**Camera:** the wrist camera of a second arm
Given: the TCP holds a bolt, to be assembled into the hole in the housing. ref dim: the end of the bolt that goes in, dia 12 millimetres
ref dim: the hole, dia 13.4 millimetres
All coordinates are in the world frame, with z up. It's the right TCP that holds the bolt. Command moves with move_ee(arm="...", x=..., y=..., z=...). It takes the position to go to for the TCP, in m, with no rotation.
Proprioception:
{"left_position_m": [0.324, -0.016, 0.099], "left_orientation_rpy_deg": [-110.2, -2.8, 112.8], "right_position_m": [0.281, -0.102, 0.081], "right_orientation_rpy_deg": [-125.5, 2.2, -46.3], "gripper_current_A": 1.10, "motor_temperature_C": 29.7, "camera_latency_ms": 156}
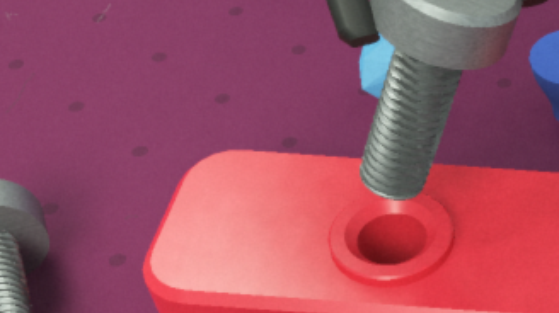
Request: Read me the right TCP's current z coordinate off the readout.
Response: 0.081
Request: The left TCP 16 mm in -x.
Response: move_ee(arm="left", x=0.308, y=-0.016, z=0.099)
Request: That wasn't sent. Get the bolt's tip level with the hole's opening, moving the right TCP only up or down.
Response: move_ee(arm="right", x=0.281, y=-0.102, z=0.063)
